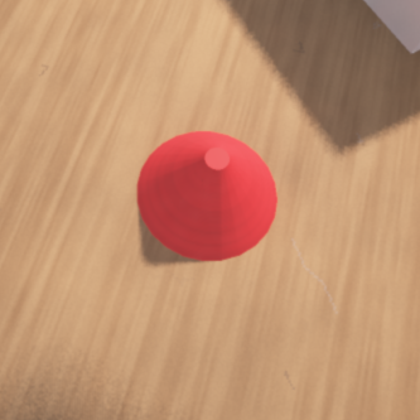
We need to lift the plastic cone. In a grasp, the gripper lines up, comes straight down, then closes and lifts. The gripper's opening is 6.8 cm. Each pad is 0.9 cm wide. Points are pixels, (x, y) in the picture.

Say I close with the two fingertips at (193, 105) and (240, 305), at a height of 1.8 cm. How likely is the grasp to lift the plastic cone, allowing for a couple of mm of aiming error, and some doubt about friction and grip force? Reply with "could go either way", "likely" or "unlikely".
could go either way
